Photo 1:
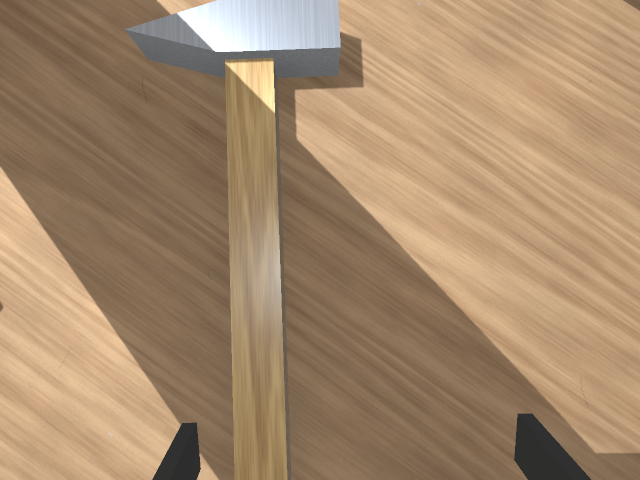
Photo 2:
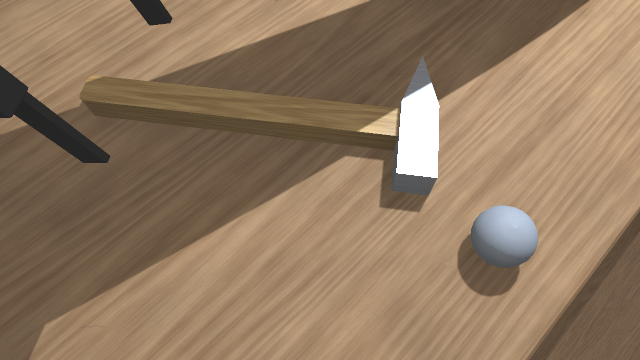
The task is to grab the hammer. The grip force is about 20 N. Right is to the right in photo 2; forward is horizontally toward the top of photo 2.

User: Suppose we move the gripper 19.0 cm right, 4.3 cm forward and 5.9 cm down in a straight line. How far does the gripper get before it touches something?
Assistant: About 17.4 cm
